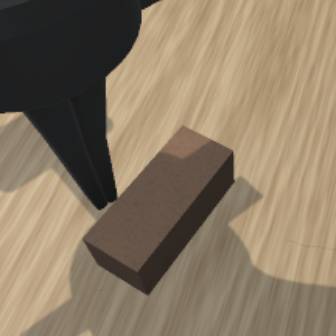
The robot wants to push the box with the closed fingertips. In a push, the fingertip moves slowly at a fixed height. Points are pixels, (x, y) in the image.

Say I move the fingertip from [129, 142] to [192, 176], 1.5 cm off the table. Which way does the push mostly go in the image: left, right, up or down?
right

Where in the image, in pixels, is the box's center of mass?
[165, 207]

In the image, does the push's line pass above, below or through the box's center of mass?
Above it

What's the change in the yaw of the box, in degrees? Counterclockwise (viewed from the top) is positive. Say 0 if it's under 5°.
-29
